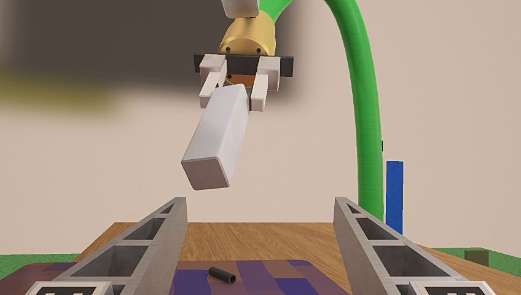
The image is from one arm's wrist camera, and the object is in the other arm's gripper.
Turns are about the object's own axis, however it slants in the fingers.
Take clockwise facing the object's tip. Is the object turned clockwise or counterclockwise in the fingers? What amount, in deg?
counterclockwise, 14 deg
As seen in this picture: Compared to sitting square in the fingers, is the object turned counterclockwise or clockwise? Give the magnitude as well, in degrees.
counterclockwise, 14 deg
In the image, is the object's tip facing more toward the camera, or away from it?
toward
